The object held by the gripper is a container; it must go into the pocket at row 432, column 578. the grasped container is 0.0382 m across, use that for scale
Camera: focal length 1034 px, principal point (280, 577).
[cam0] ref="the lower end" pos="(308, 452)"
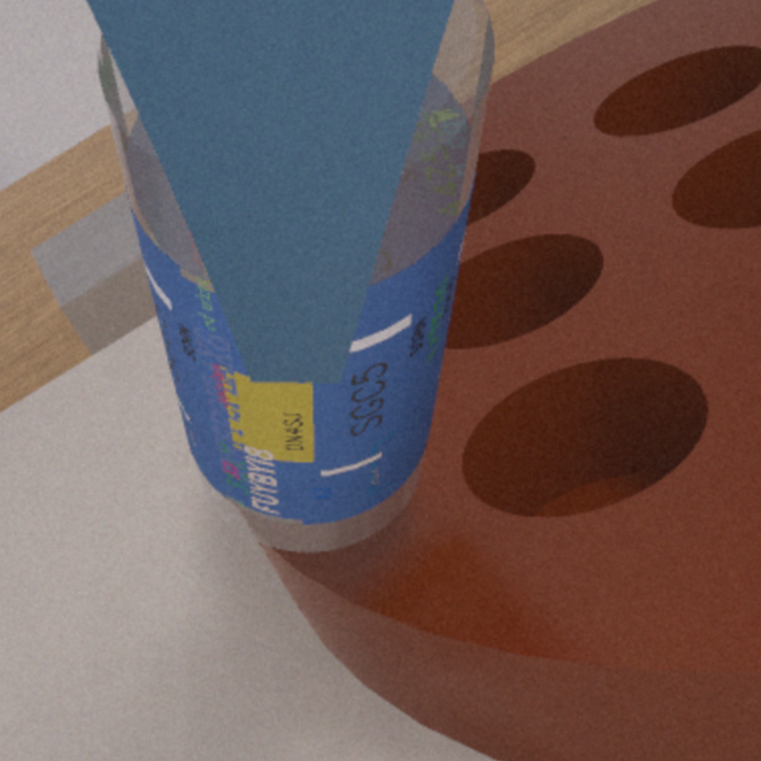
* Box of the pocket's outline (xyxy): [462, 357, 707, 516]
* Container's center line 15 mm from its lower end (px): (307, 403)
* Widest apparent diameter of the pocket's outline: 254 px
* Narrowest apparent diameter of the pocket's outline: 144 px
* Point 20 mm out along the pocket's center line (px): (547, 334)
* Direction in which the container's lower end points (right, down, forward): [0.04, 0.39, 0.92]
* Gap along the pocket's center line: 17.2 mm
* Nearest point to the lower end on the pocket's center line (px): (552, 349)
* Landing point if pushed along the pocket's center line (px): (347, 526)
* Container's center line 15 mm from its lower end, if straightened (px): (270, 380)
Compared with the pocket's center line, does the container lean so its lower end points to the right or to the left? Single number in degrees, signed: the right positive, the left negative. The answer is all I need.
-17
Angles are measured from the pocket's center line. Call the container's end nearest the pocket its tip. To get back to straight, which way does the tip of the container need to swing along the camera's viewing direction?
Toward the camera
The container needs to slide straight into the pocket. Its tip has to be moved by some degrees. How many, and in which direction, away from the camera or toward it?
29 degrees, toward the camera.
